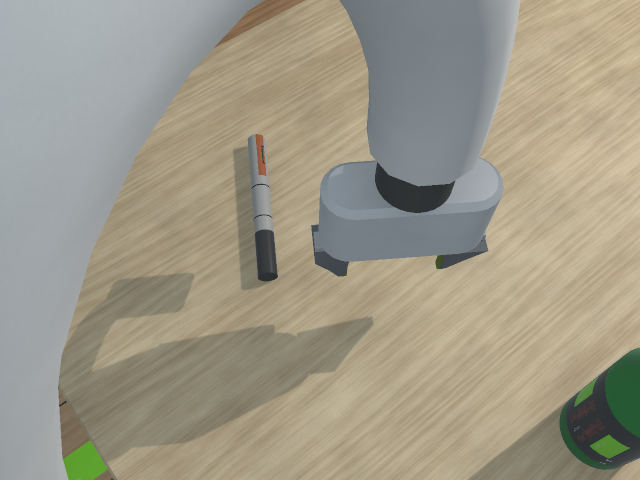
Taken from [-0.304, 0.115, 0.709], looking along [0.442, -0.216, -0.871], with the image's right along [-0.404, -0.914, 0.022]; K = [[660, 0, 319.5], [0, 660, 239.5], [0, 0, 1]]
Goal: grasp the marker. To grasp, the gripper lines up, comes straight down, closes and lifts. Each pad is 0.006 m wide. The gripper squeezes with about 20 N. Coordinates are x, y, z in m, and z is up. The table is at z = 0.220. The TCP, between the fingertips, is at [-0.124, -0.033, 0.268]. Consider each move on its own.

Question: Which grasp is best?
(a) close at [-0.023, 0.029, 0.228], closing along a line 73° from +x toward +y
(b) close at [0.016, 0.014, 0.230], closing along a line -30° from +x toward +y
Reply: (a)

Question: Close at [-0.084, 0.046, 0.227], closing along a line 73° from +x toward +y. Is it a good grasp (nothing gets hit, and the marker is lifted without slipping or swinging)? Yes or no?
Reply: No

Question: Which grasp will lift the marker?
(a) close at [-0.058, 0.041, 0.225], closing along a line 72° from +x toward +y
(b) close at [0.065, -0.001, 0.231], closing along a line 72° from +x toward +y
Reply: (a)

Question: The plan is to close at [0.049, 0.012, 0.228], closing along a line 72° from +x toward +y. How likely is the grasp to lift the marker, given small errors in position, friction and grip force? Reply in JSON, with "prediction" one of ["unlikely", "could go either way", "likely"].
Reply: {"prediction": "likely"}

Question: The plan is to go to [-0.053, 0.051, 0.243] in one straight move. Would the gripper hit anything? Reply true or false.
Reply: false
